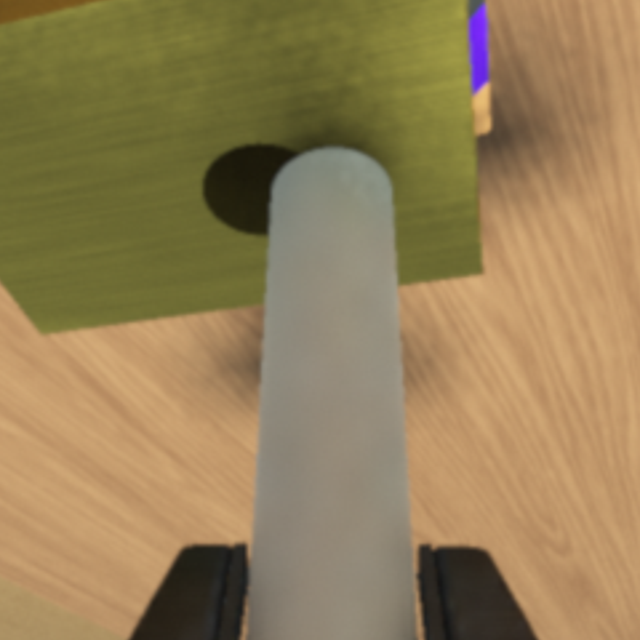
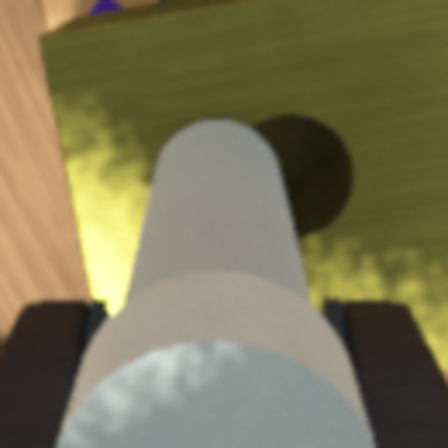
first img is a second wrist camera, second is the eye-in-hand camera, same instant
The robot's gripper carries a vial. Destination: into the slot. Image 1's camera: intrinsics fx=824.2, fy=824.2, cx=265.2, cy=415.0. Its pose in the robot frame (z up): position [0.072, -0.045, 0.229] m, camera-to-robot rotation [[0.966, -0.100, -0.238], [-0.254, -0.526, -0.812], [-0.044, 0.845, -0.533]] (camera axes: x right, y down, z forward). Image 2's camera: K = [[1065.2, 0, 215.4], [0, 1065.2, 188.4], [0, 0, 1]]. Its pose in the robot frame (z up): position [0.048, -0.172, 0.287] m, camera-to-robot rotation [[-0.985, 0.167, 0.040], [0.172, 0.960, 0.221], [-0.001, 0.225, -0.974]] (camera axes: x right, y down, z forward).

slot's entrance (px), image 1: [262, 192]
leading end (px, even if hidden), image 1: [331, 192]
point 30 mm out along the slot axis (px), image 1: [253, 338]
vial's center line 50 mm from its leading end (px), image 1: [331, 460]
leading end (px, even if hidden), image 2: [217, 180]
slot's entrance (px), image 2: [289, 177]
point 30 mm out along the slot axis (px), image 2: [305, 227]
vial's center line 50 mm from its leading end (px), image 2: [216, 289]
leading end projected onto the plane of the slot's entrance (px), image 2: [217, 179]
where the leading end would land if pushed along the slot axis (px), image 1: [331, 189]
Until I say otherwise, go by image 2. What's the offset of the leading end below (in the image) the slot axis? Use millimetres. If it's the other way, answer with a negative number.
0.2
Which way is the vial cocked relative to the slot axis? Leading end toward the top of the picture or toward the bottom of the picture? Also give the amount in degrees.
up, 1 degree
